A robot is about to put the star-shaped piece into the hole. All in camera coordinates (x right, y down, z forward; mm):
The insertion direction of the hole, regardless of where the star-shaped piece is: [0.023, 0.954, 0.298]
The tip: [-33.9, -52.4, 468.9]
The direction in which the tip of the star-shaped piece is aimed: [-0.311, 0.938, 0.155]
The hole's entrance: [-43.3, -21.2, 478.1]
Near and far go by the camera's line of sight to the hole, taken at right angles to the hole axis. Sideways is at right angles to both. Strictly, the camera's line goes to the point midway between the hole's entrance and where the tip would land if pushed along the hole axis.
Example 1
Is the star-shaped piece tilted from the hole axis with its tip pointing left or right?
left
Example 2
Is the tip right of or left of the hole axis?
right
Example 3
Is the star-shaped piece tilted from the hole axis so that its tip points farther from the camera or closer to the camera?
closer
